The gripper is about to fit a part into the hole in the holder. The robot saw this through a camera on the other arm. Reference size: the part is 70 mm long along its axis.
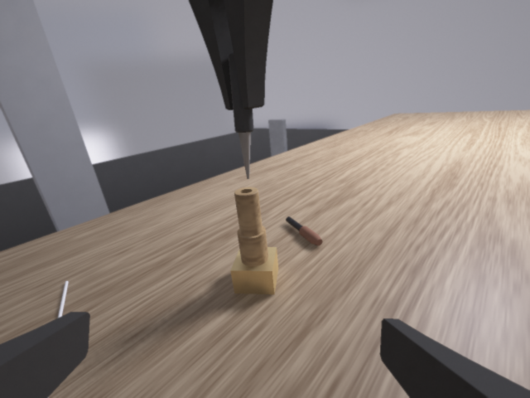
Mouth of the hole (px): x=246, y=191
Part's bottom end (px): x=248, y=178
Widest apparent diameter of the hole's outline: 12 px
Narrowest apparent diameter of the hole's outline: 4 px
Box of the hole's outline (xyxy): [240, 188, 252, 193]
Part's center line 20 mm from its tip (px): x=245, y=146
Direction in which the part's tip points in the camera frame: [0.06, 0.95, 0.29]
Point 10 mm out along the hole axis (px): x=244, y=176
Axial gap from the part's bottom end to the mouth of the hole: 8.6 mm

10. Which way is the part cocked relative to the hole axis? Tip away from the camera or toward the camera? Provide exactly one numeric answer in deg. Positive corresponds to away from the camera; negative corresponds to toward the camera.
-5

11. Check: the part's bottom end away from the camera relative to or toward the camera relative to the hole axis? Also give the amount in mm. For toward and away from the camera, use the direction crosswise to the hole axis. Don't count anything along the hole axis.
2.2 mm toward

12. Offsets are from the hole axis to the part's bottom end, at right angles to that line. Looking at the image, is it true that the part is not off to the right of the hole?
No

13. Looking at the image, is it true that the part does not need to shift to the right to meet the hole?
Yes
